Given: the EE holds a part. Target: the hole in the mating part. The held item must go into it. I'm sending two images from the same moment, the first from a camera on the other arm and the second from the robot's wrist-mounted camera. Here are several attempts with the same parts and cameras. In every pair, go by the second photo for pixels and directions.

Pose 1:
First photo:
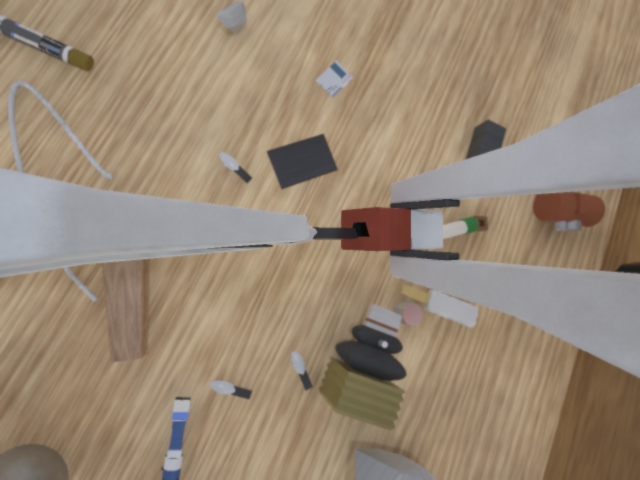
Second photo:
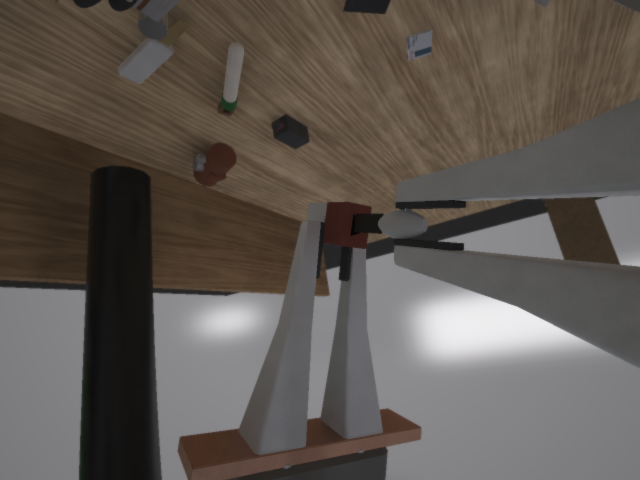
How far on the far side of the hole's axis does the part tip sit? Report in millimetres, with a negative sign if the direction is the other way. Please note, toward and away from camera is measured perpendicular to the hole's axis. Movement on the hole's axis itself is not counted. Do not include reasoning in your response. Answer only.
-1.3
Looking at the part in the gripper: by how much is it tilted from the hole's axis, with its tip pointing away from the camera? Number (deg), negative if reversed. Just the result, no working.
0
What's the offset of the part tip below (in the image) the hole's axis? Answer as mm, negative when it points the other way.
-1.1
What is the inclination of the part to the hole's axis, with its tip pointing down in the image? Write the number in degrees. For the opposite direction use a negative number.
1
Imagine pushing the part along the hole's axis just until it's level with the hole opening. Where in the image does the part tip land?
(354, 222)

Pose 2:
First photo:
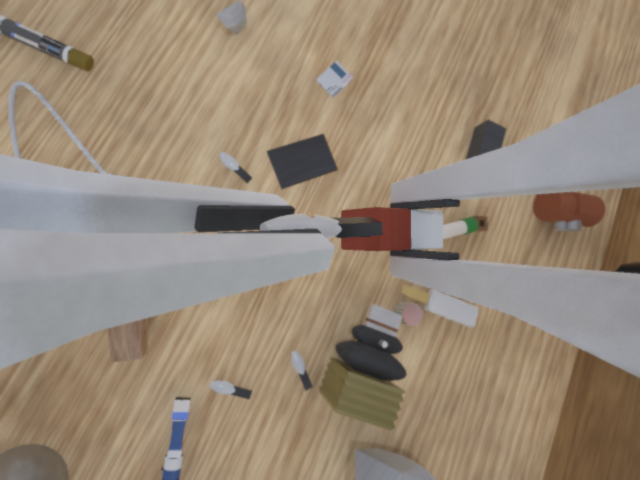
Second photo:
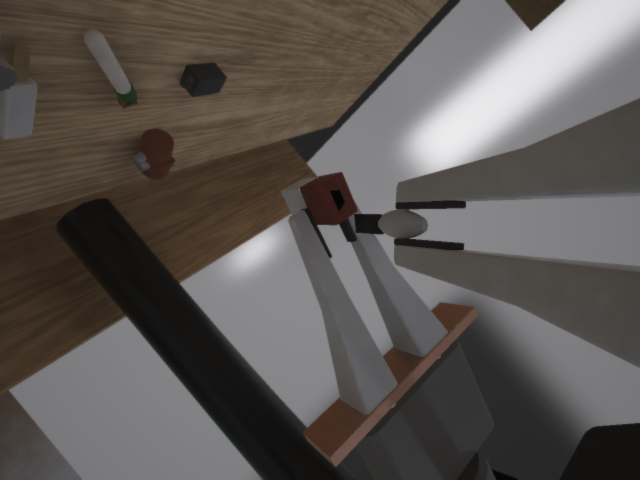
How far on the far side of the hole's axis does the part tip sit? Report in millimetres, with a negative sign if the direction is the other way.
5.9
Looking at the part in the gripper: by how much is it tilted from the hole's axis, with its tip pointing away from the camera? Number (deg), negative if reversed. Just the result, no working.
2
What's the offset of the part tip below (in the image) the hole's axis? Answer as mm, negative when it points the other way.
10.0
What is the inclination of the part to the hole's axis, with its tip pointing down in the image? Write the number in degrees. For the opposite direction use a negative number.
-1
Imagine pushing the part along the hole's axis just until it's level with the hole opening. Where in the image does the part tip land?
(351, 222)

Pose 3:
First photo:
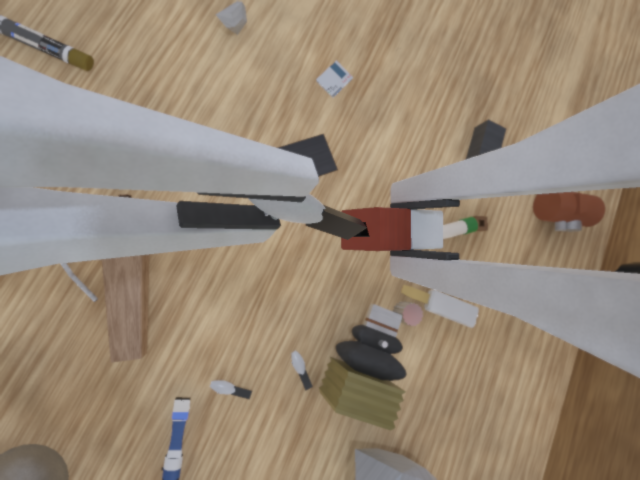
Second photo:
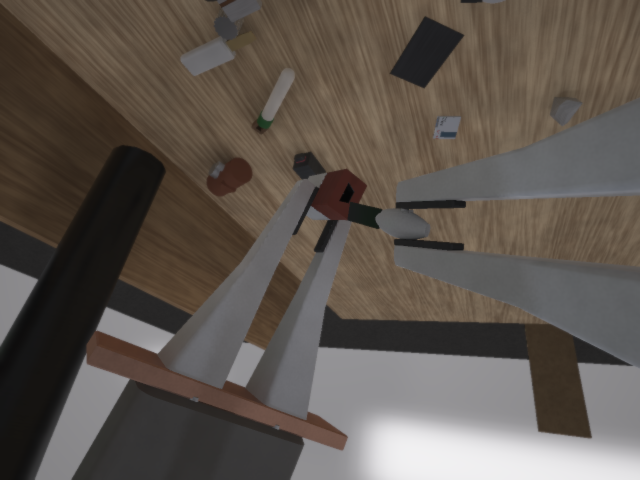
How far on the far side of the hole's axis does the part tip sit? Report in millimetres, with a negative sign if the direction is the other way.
-4.8
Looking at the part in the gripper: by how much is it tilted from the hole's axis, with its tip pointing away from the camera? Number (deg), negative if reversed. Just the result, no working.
-9
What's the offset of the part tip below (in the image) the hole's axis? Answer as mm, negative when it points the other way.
6.8
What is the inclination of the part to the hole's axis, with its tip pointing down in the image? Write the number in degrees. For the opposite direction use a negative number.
-12
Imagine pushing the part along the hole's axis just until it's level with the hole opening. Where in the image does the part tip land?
(339, 211)

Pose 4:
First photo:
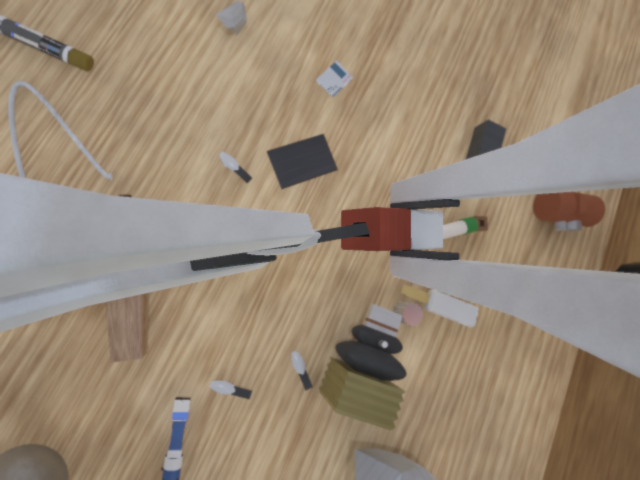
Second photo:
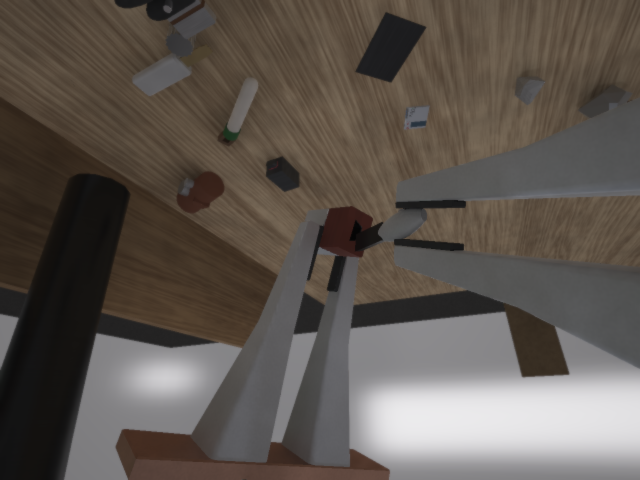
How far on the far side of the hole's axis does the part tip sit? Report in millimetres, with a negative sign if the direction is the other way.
-1.7
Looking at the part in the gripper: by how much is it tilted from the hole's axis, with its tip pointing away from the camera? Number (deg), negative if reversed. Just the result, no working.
3
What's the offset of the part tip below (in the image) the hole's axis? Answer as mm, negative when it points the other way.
4.9
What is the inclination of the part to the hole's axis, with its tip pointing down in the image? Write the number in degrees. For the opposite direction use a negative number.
17
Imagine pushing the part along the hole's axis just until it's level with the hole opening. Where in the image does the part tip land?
(353, 244)
